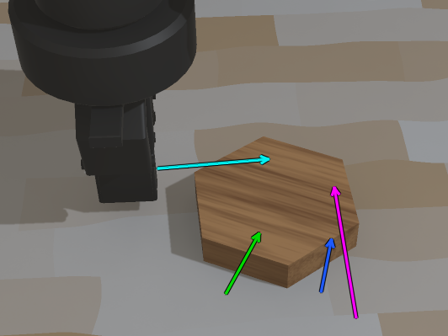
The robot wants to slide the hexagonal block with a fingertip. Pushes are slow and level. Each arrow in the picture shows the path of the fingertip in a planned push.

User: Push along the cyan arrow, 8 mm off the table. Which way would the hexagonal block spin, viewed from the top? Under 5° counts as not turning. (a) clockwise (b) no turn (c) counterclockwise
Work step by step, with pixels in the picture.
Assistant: The push goes from [158, 168] to [268, 159].
In the picture, it goes mostly right.
The center of mass is at [274, 208].
The push's line passes above the center of mass.
Pushing right, above the center of mass, turns it clockwise.
Answer: a
